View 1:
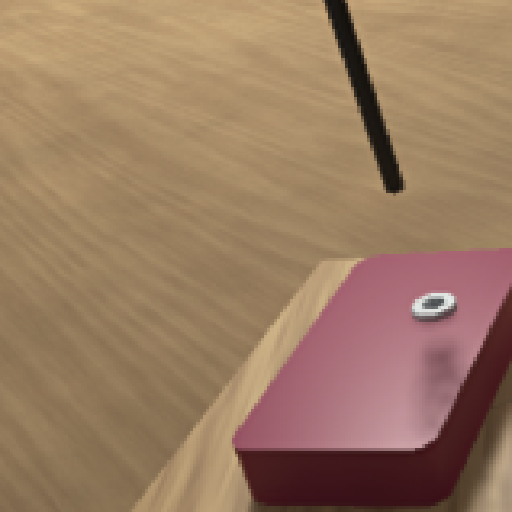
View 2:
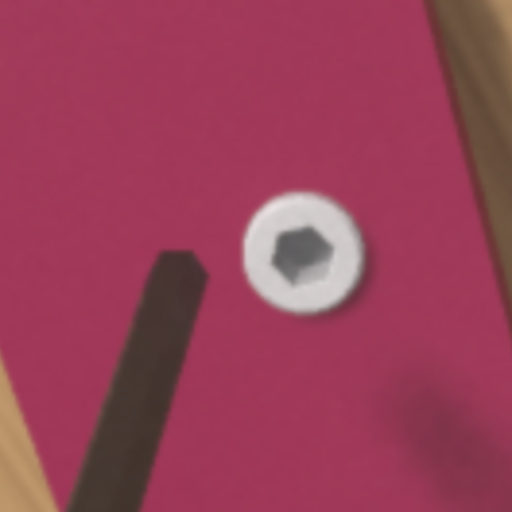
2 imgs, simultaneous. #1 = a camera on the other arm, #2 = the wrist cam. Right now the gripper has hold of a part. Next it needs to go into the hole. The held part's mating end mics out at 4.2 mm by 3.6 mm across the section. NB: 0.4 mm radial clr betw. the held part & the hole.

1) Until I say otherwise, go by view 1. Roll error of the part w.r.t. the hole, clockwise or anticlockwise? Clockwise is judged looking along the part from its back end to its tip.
Clockwise

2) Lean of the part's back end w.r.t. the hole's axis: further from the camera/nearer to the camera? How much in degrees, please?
Nearer, 2 degrees

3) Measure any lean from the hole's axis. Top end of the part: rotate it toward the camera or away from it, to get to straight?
Away

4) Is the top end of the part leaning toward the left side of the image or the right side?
Left side

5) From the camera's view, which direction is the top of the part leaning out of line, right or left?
Left

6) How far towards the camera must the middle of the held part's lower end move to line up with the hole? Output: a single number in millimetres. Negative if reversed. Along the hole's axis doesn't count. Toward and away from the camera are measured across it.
8.7

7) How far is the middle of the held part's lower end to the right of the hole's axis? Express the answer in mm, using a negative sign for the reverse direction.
-1.7

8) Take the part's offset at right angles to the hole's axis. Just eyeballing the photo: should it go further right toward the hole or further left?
It should go further right.
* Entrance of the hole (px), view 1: (433,303)
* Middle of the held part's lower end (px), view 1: (395,190)
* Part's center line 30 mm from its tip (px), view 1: (350,49)
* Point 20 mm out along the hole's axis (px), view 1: (410,213)
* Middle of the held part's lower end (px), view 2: (178,274)
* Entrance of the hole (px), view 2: (303,257)
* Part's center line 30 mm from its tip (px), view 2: (115,472)
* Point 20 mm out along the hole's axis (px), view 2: (285,346)
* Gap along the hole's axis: 21.9 mm
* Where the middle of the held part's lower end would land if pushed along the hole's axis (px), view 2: (209,183)
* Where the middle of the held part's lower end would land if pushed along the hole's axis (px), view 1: (420,286)

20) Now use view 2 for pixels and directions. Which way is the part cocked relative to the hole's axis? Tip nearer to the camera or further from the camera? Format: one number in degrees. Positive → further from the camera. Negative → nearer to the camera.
-4

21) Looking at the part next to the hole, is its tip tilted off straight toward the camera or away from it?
Its tip is tilted off toward the camera.
